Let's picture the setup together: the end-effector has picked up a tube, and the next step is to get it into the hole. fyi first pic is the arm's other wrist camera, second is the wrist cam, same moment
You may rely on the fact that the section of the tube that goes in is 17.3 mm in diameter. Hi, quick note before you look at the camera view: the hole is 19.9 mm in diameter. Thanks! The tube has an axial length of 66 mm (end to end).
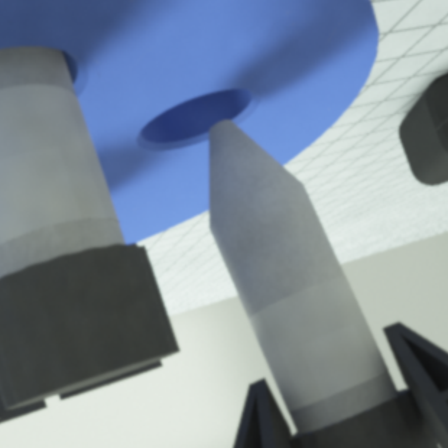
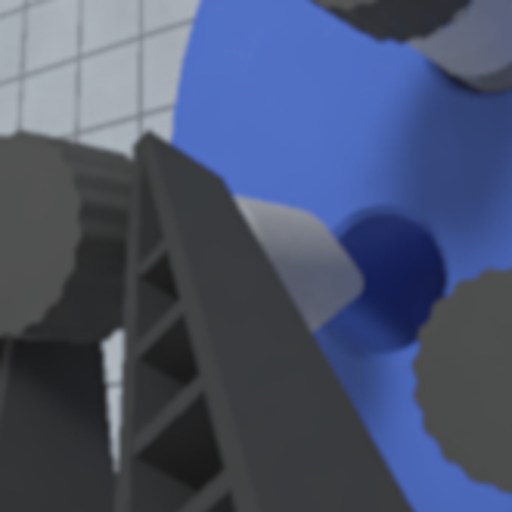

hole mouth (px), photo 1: [198, 122]
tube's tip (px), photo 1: [220, 126]
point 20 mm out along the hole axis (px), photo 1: [236, 233]
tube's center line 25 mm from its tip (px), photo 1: [279, 259]
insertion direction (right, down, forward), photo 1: [-0.32, -0.95, 0.06]
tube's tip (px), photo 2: [349, 282]
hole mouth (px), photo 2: [378, 280]
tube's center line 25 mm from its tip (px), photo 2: [242, 266]
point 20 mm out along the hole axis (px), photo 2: [300, 252]
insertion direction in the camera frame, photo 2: [0.66, 0.33, 0.68]
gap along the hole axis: 2 mm
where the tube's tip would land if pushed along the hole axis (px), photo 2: [355, 285]
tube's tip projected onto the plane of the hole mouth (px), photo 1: [217, 118]
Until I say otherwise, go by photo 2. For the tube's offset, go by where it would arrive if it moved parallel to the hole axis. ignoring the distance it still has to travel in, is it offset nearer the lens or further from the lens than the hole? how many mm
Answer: further from the lens, 3 mm
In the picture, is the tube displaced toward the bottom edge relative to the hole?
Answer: Yes
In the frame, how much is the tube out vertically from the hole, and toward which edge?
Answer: 2 mm, toward the bottom edge
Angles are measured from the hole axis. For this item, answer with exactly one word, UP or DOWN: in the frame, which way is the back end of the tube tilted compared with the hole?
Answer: DOWN
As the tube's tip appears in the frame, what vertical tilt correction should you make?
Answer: Tip tilted down
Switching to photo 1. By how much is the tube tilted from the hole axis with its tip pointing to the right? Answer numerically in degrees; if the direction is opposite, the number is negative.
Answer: -4.5
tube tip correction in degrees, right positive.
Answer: 4.5
